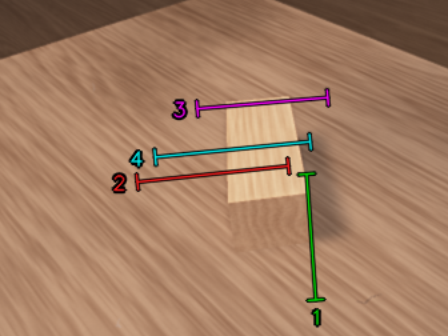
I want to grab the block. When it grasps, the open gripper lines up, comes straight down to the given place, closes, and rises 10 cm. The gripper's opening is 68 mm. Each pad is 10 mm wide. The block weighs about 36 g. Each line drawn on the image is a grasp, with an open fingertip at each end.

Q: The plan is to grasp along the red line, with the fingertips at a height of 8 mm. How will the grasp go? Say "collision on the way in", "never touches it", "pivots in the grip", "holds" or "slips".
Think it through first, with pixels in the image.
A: Open fingertips: [137, 182] and [288, 166]
Way in: a finger hits the block at [285, 128].
Answer: collision on the way in
